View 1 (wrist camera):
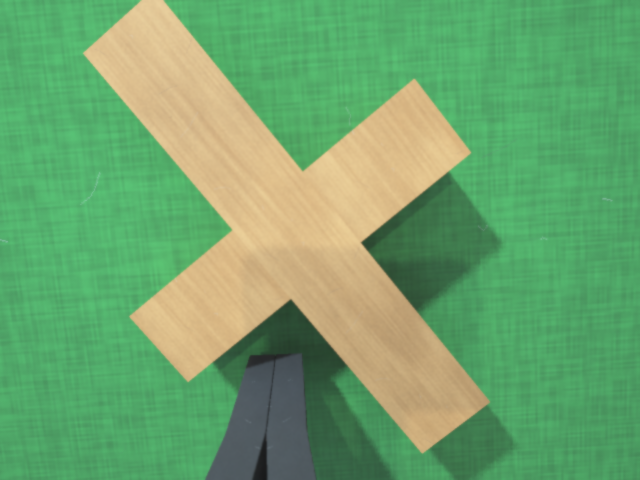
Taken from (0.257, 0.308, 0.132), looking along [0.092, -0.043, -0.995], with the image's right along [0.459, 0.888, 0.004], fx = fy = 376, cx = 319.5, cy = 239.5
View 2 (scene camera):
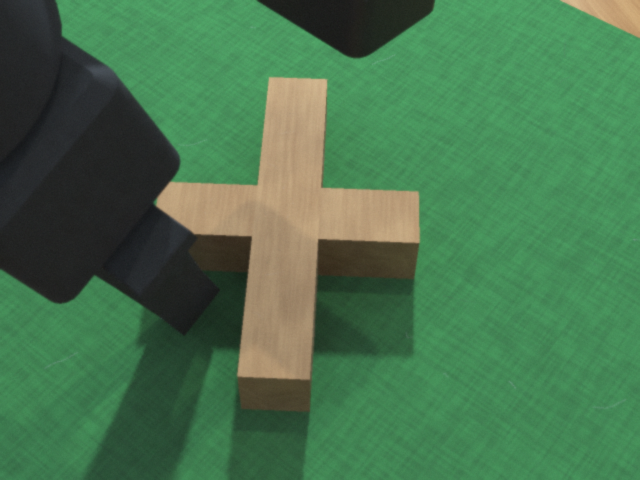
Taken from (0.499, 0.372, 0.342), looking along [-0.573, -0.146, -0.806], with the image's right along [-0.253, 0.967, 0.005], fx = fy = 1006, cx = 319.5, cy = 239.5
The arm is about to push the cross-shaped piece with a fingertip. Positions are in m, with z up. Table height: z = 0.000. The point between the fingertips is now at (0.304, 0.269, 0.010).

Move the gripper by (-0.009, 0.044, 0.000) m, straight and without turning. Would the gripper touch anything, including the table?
Yes

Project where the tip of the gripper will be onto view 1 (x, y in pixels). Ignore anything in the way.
(382, 299)
